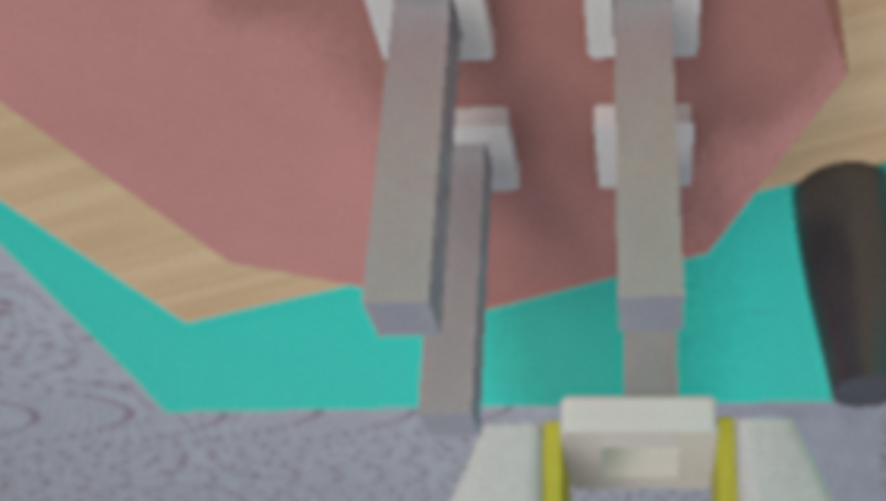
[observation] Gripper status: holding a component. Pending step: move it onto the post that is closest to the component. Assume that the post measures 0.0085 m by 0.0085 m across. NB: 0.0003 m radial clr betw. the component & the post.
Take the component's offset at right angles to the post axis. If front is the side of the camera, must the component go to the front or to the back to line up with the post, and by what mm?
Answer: To the back, 5 mm.
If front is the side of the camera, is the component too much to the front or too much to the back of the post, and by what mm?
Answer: Too much to the front, 5 mm.
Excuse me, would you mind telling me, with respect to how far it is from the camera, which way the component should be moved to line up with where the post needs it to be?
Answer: Farther from the camera
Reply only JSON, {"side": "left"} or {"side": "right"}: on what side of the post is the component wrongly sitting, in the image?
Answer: {"side": "left"}
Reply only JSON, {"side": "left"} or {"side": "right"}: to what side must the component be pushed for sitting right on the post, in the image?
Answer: {"side": "right"}
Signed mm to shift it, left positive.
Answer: -2 mm
